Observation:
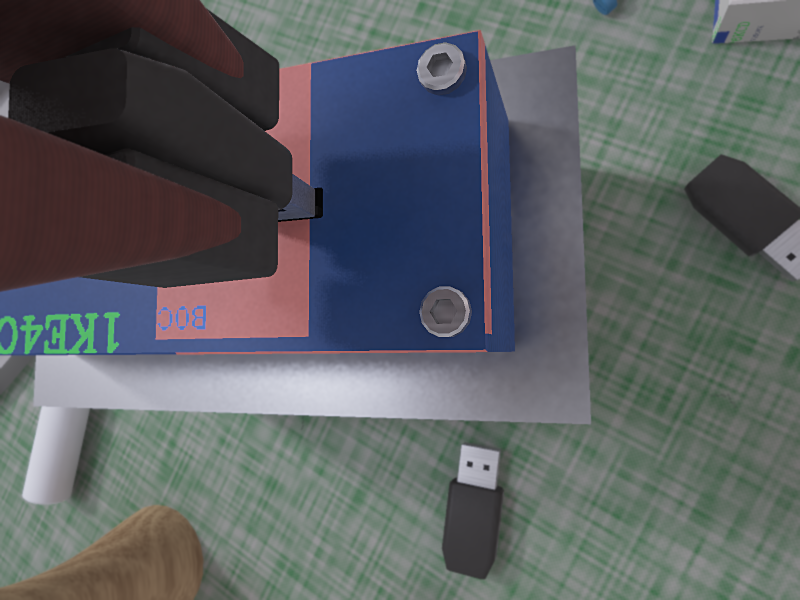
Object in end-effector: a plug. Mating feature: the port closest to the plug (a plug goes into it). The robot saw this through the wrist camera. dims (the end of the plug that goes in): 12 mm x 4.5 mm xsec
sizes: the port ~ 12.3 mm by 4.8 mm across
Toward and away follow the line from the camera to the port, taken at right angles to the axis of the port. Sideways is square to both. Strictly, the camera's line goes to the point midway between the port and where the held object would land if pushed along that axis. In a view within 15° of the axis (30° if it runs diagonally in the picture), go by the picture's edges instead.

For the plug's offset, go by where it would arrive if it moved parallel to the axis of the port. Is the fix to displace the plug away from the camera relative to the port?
No
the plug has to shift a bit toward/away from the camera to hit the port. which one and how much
toward, 1 mm
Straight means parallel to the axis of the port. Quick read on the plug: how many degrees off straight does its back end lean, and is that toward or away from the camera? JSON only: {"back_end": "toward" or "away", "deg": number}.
{"back_end": "toward", "deg": 3}
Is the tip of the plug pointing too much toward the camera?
No
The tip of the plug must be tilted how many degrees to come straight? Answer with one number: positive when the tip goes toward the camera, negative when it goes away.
+3°
